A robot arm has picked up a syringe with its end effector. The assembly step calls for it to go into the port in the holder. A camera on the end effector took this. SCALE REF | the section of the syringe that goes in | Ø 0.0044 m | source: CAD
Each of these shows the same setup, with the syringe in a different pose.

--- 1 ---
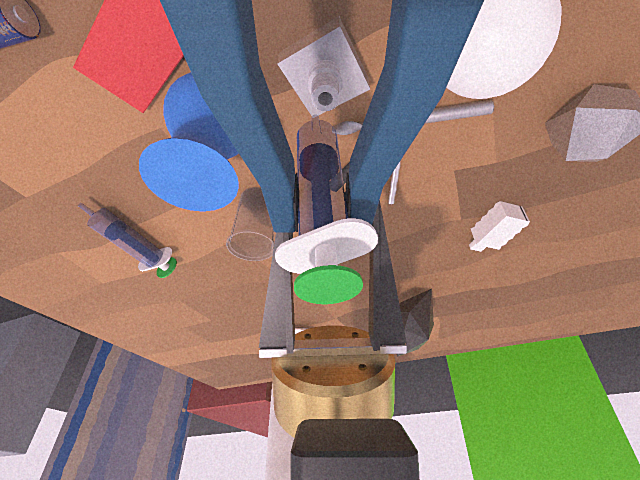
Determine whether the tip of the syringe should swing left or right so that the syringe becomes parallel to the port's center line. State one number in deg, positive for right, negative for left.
+3
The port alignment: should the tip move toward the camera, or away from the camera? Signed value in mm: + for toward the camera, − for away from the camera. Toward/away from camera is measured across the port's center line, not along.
+3.3
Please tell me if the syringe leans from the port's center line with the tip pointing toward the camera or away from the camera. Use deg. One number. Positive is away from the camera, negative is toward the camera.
-1
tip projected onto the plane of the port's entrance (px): (315, 105)

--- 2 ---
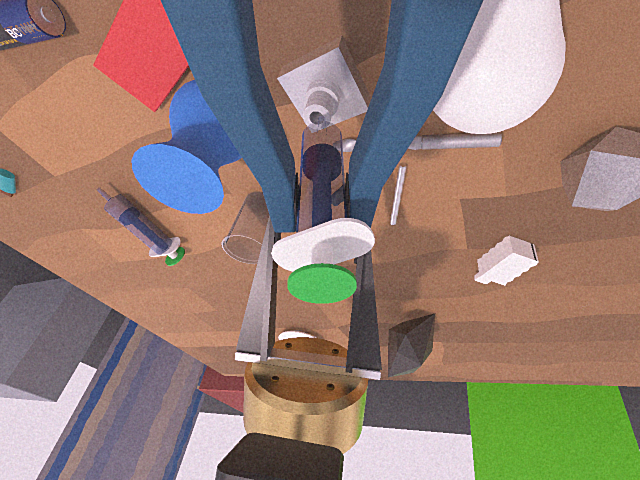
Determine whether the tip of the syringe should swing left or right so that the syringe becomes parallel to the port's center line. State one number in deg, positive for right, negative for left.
+9
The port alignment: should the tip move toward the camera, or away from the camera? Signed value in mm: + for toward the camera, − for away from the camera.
-2.2
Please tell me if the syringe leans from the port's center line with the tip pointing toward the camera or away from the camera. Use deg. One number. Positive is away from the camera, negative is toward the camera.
+3
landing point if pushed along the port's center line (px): (322, 116)

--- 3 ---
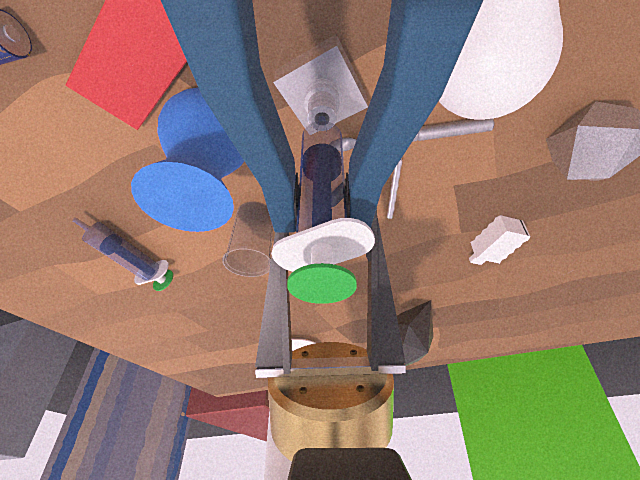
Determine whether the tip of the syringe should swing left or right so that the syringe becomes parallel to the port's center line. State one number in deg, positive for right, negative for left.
0
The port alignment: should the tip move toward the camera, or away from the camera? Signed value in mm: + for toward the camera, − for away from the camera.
0.0
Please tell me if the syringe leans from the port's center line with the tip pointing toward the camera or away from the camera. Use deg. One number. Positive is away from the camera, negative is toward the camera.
0
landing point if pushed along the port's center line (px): (322, 119)

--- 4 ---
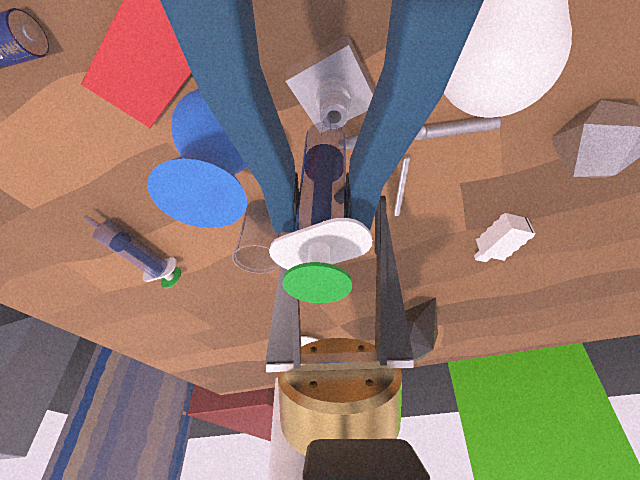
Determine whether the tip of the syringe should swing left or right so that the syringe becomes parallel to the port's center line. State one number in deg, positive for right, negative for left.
-2
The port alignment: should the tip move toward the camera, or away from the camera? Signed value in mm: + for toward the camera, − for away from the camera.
-0.9
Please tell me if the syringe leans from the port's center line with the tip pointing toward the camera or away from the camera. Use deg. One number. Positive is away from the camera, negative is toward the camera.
+1
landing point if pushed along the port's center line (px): (326, 115)

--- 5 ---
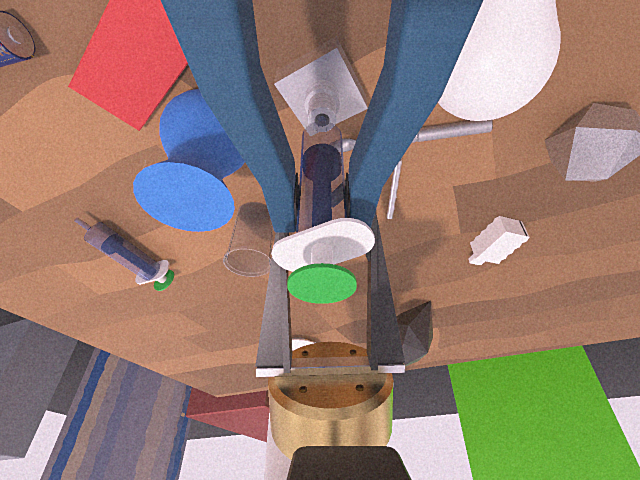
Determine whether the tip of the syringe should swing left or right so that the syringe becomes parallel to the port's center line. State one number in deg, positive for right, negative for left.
0
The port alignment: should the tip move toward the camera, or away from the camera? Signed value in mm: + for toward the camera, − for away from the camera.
-1.3
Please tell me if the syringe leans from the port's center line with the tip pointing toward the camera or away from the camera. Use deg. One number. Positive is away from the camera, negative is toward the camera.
0
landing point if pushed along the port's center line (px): (322, 117)

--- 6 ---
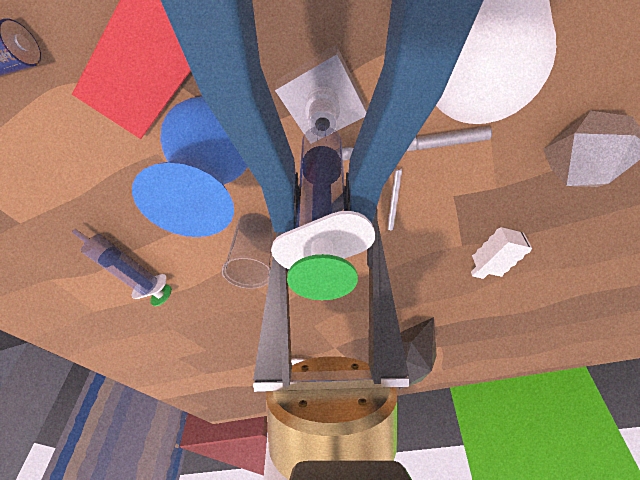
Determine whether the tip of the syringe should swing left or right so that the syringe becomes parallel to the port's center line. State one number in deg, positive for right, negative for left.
0
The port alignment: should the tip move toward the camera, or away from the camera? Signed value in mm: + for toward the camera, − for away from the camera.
+1.1
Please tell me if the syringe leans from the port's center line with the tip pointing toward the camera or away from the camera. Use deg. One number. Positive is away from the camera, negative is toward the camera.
0
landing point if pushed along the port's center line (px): (321, 126)

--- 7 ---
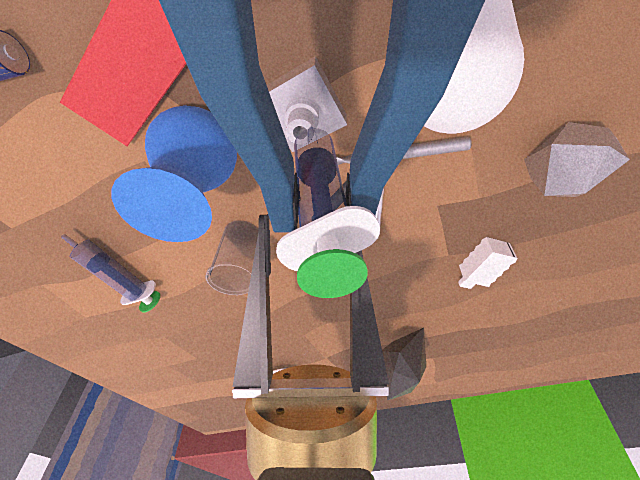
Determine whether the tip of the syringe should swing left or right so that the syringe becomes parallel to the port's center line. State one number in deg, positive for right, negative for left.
+6
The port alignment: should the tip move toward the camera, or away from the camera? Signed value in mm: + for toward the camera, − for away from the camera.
-2.4
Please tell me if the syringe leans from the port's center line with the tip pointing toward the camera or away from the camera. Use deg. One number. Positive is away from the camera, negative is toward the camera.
+1
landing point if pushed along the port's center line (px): (311, 129)

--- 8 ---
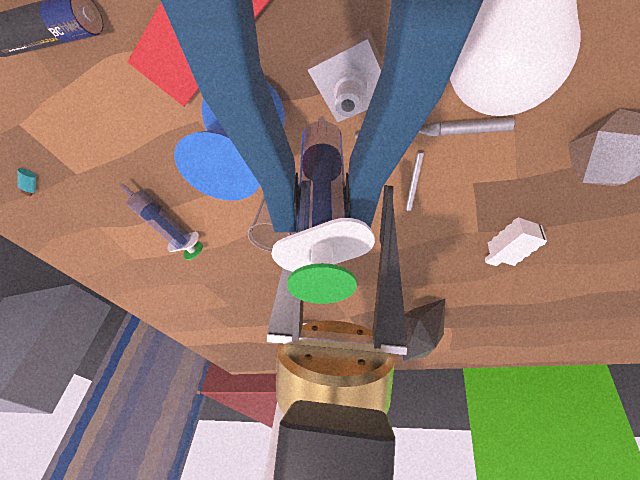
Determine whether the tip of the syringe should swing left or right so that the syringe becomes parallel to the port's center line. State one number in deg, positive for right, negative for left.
+7
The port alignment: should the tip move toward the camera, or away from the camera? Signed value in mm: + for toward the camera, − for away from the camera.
-2.9
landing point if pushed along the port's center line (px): (327, 96)
